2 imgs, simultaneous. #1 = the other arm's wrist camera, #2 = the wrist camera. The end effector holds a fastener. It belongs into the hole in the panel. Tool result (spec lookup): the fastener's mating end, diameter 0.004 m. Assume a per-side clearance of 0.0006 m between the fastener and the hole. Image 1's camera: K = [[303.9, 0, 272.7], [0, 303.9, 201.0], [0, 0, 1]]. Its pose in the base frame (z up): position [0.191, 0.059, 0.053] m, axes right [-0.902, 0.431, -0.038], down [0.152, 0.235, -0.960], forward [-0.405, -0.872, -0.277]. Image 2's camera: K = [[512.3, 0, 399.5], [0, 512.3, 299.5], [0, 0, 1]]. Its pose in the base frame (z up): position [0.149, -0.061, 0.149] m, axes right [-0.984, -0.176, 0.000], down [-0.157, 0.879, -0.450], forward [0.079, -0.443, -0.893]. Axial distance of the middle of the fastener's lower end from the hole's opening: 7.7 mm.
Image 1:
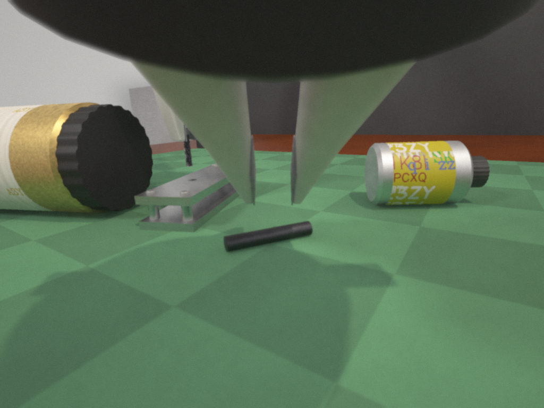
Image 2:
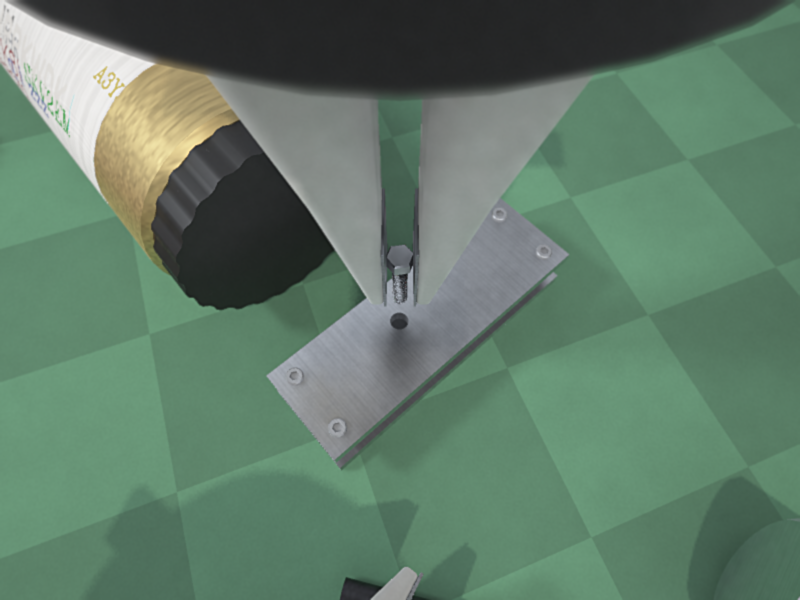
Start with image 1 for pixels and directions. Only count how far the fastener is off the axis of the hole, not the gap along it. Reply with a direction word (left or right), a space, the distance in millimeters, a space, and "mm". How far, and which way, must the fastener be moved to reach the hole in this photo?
right 0.9 mm
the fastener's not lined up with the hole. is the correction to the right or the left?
to the right
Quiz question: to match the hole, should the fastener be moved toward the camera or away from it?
Toward it
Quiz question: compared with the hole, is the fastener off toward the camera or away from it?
Away from it
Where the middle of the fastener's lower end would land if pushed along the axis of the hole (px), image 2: [400, 310]
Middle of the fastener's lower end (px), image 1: [189, 166]
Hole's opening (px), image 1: [192, 179]
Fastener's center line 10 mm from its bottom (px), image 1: [187, 149]
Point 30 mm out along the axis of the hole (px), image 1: [186, 127]
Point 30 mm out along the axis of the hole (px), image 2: [399, 266]
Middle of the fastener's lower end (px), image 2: [400, 298]
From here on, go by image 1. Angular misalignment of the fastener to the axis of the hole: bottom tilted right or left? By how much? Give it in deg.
0.0 degrees
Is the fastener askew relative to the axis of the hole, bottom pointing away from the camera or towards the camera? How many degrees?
0.0 degrees
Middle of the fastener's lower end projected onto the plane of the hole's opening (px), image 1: [190, 179]
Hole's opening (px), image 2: [399, 320]
